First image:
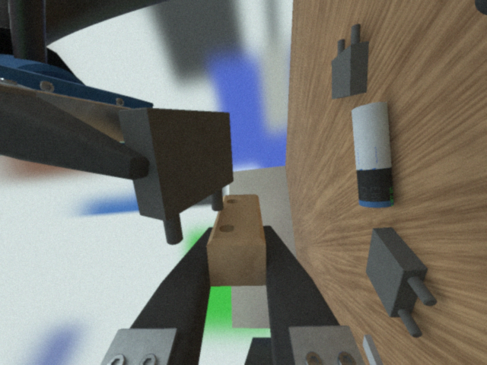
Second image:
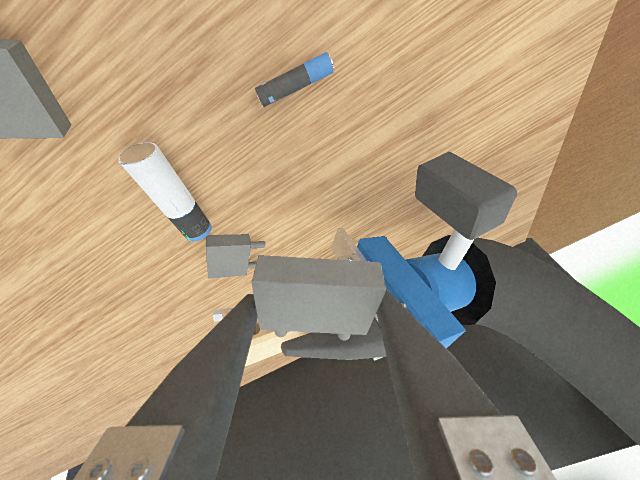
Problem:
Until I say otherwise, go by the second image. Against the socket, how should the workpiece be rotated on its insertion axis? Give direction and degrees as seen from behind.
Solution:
Anticlockwise 24°
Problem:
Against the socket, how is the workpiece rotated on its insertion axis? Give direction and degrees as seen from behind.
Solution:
Clockwise 24°
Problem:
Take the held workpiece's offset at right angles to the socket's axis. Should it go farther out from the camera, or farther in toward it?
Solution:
Farther out from the camera, 8.8 mm.
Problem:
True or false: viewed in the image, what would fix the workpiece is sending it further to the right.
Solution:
False
